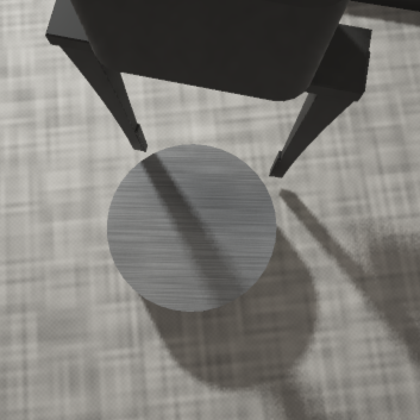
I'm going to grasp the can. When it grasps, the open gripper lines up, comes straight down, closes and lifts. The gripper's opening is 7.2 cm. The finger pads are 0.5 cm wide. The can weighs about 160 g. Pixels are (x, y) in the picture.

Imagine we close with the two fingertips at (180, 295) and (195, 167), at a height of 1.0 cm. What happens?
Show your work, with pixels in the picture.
Way in: a finger hits the can at (181, 297).
Answer: A finger hits the can on the way in.
